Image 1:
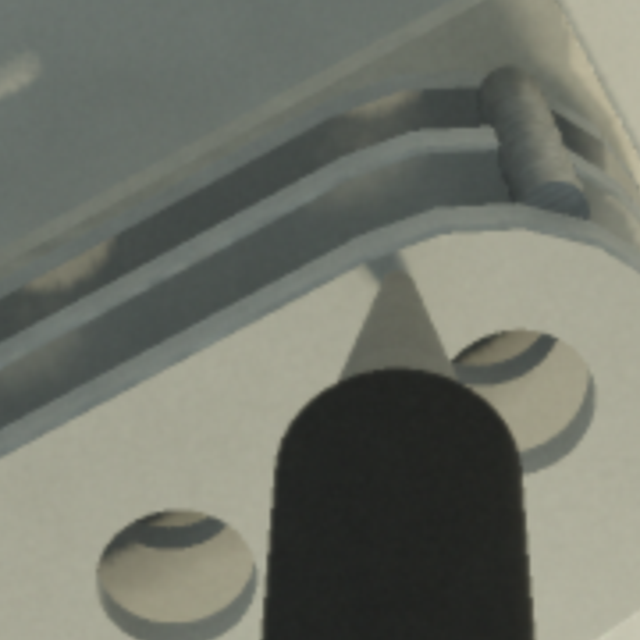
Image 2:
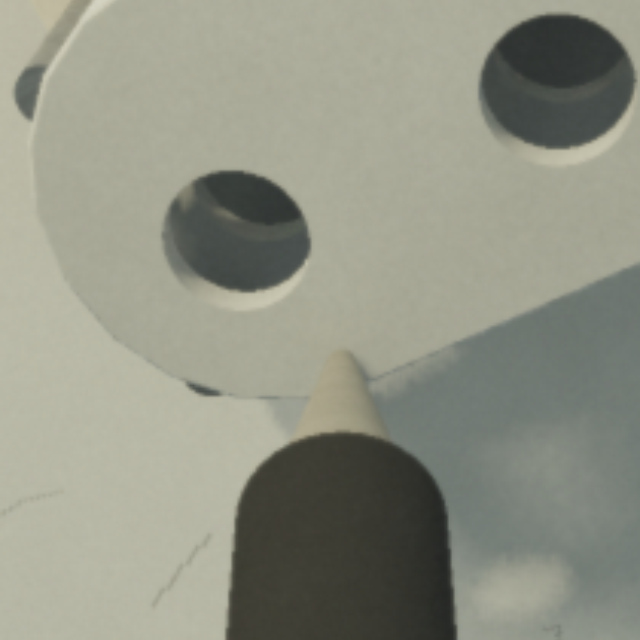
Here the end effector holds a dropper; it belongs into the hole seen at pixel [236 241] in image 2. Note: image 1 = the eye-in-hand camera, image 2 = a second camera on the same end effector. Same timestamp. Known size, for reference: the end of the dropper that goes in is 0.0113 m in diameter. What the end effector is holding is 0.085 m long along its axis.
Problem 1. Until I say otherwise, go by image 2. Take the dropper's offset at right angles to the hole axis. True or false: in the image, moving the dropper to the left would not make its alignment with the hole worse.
True
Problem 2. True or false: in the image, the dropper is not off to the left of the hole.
True
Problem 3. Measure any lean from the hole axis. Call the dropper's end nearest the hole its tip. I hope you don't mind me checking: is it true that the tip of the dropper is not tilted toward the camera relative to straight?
Yes
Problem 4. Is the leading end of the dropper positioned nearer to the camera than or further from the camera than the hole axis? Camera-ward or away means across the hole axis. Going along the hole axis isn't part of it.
Further
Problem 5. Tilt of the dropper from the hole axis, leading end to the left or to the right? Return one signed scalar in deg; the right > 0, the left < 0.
-6
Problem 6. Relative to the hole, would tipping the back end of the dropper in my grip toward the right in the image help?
No
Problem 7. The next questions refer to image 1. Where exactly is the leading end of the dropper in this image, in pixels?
(398, 285)
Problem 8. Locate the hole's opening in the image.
(514, 404)
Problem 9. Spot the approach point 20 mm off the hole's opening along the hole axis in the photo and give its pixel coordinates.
(558, 547)
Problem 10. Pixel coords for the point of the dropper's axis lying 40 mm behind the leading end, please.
(398, 593)
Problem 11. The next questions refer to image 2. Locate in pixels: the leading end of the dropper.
(341, 361)
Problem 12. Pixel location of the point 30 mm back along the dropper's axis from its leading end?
(341, 548)
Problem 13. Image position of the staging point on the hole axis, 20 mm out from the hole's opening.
(195, 350)
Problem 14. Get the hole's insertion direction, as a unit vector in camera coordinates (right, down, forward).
[0.11, -0.52, 0.85]
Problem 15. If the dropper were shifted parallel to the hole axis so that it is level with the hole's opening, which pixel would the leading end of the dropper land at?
(341, 359)
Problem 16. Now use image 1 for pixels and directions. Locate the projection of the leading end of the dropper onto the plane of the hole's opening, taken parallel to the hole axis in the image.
(397, 283)
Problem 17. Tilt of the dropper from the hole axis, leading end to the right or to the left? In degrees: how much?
Right, 6°
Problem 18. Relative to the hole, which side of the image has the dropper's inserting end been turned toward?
Right
